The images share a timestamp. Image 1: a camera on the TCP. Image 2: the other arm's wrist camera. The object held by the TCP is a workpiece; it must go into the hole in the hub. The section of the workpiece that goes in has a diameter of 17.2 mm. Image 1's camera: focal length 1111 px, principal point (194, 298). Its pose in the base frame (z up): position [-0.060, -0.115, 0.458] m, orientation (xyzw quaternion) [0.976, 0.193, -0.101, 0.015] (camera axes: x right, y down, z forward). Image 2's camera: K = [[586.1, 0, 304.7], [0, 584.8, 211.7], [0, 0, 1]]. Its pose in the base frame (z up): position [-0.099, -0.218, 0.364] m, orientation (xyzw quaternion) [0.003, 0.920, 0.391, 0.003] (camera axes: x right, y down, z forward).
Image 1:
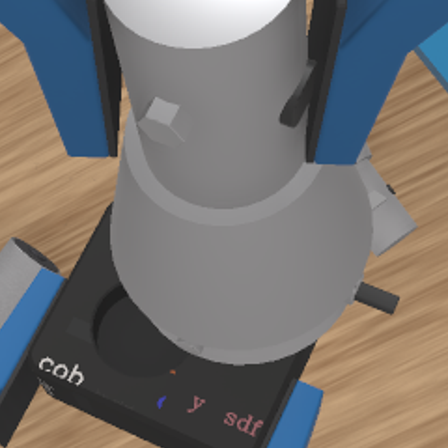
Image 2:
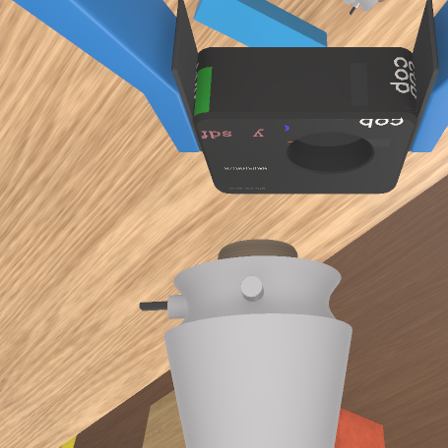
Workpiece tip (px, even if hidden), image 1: (247, 272)
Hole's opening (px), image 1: (144, 325)
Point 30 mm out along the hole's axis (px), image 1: (126, 259)
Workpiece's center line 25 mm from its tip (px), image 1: (236, 204)
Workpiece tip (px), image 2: (257, 252)
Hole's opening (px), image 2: (329, 154)
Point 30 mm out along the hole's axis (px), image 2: (331, 291)
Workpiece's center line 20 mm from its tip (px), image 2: (259, 345)
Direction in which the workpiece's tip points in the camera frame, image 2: [-0.05, -0.92, 0.39]
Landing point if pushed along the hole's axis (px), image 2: (260, 174)
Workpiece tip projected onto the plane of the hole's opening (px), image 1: (247, 313)

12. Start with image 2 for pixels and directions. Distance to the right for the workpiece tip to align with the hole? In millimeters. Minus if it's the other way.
15.2

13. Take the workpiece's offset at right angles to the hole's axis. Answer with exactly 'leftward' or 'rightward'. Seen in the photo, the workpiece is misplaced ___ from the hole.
leftward

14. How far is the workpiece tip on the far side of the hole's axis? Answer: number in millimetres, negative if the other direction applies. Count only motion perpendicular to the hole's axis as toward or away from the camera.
10.1

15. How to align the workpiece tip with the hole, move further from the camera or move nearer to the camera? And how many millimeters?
10.1 mm nearer

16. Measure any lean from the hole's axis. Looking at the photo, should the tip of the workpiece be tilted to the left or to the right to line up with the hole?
To the right.

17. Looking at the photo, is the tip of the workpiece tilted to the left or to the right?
To the left.
